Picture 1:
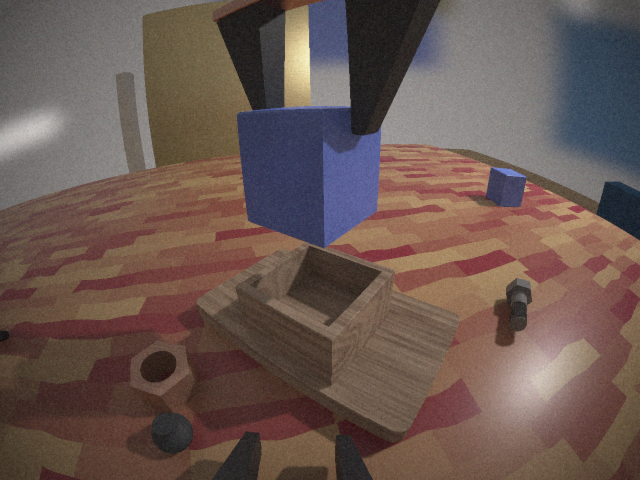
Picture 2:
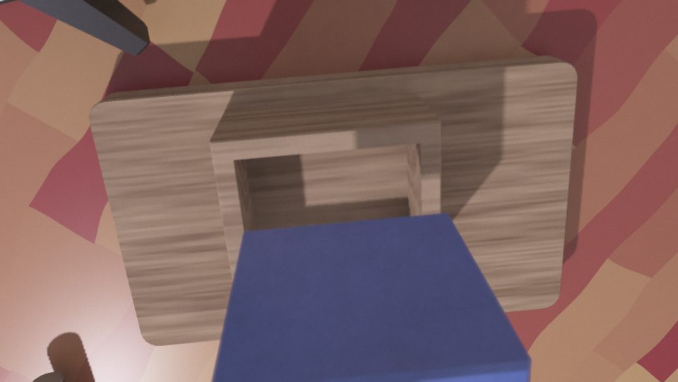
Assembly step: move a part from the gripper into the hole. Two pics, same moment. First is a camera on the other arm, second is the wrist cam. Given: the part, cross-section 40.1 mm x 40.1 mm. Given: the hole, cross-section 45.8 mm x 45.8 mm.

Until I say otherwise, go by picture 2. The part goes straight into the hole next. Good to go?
Yes. It's lined up and straight, so guide it straight in.
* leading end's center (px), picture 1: (314, 217)
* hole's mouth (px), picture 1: (317, 278)
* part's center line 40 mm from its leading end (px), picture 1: (311, 122)
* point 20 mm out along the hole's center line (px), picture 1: (316, 241)
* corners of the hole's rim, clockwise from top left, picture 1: (249, 284), (309, 245), (382, 271), (328, 326)
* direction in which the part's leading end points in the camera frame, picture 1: [0.02, 0.88, 0.47]
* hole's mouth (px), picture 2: (334, 235)
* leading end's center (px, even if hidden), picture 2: (352, 306)
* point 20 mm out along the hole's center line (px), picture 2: (339, 275)
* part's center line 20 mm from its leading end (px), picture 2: (361, 370)
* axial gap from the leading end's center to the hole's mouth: 30.7 mm
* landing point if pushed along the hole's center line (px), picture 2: (342, 240)
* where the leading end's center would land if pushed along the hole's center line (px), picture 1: (316, 275)
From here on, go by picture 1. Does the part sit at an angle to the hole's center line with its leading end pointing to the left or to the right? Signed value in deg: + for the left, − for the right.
0
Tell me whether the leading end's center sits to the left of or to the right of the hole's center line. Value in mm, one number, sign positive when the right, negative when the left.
-0.6
